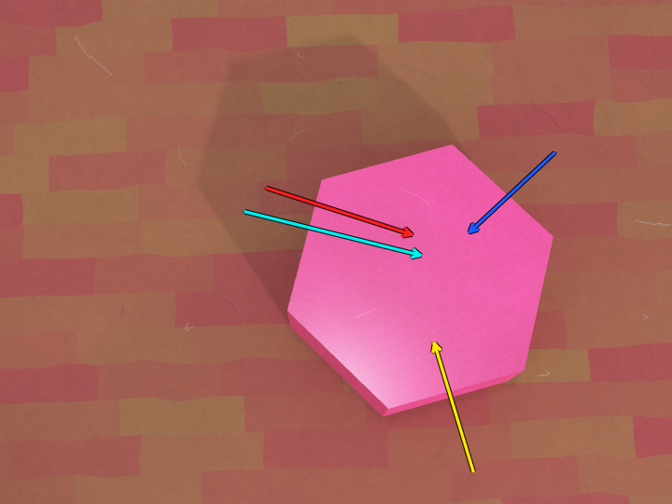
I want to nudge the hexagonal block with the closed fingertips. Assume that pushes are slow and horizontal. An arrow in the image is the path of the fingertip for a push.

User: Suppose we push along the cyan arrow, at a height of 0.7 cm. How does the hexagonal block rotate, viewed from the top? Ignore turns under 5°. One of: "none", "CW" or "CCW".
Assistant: CW

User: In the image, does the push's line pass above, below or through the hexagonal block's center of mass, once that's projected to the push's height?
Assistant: Above it

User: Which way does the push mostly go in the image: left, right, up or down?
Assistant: right

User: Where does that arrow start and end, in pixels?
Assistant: From (245, 211) to (420, 255)
